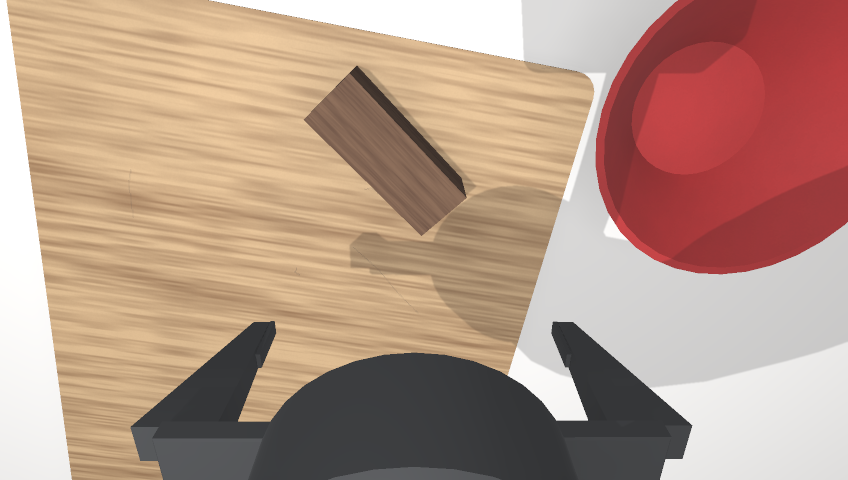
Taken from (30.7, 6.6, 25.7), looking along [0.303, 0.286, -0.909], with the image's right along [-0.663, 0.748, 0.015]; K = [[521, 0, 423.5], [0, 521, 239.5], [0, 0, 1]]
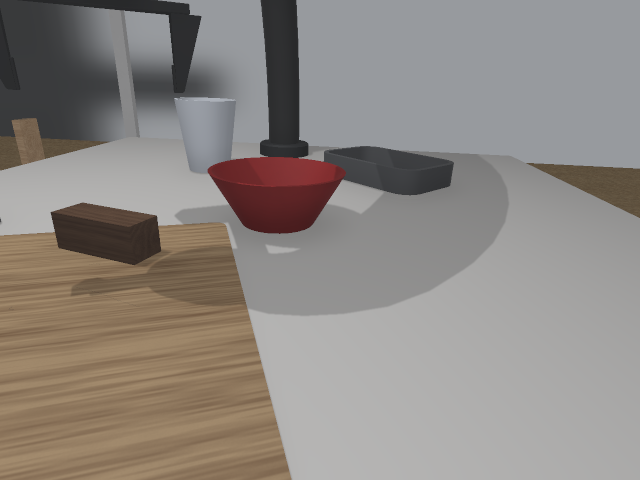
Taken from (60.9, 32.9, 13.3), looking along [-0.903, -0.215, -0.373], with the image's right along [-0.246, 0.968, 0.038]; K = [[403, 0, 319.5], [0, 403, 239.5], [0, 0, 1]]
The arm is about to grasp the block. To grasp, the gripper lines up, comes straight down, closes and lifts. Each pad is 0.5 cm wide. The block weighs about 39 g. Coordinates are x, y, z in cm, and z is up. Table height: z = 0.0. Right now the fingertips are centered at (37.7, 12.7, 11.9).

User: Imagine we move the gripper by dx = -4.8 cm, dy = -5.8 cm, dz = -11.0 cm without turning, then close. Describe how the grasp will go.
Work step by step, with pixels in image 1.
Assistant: Open fingertips: (290, 46) and (484, 48)
Their height above the table: 0.9 cm
Way in: clear.
Between the pads: nothing. They close 0.7 cm to the side of it.
Answer: The fingers miss it, and close on air.
